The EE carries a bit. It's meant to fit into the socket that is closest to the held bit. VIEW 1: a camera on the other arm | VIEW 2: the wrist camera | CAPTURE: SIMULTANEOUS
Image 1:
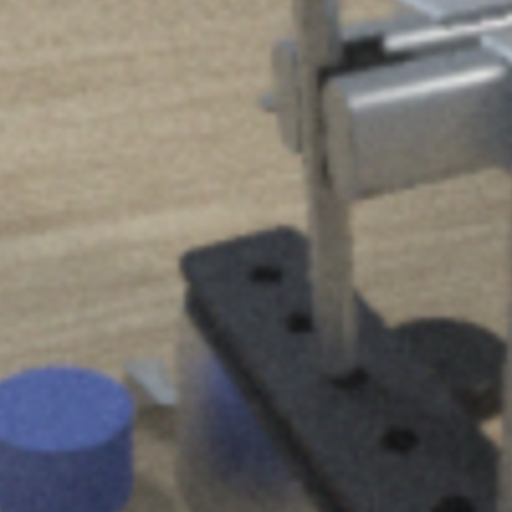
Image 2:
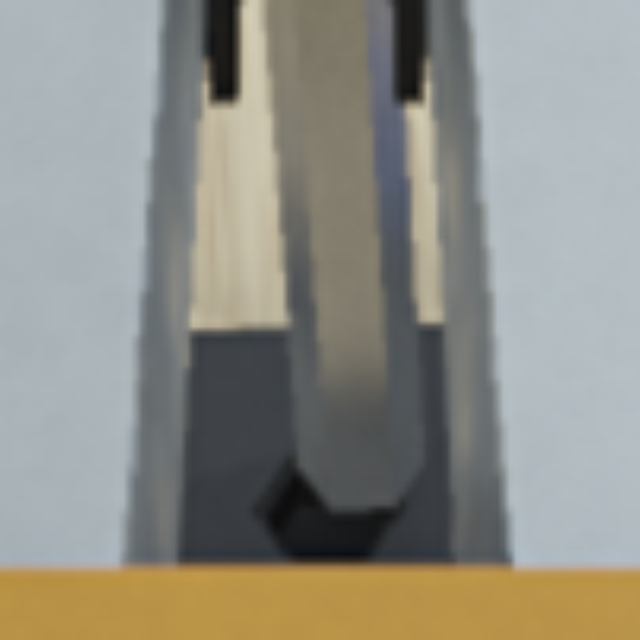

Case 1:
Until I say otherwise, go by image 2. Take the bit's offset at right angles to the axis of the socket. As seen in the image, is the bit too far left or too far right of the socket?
Too far right
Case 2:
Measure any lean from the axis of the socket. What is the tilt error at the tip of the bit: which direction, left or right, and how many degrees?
Right, 1.6°
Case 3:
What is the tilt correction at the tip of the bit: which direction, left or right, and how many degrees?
Left, 1.6°
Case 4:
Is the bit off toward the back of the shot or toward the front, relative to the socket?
Toward the back
